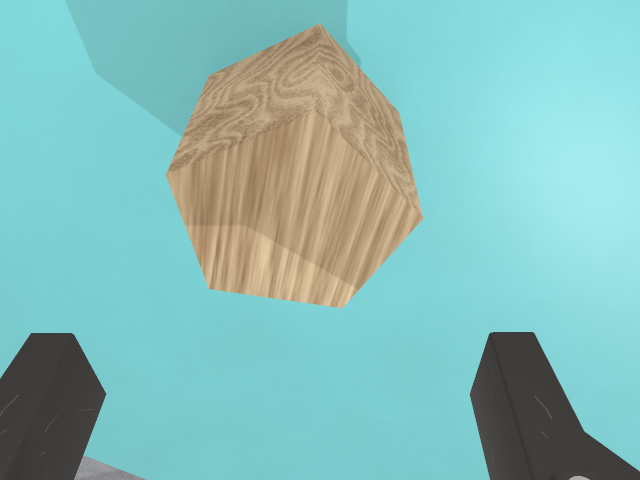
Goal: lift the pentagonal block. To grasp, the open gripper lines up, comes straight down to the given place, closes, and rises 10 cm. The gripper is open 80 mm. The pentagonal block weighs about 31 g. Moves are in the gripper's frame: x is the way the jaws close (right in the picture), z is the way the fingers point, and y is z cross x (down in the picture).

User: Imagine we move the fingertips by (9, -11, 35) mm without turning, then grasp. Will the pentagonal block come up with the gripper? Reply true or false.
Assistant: true

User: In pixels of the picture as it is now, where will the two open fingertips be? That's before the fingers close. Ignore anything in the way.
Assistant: (161, 219) and (490, 217)
